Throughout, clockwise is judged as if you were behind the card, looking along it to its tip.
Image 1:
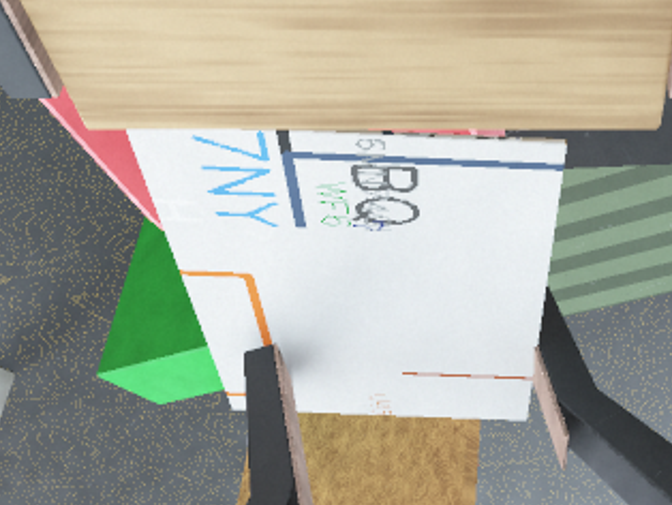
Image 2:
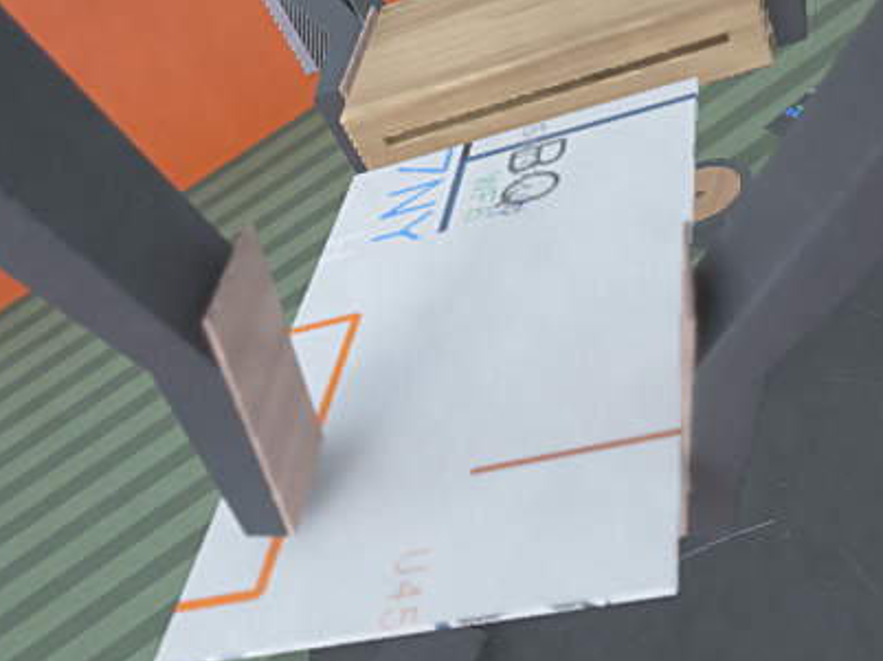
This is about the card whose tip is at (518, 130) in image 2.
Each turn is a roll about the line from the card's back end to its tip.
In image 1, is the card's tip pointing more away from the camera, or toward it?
Toward
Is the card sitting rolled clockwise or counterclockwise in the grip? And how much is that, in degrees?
18 deg counterclockwise
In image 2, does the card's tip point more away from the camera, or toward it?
Away
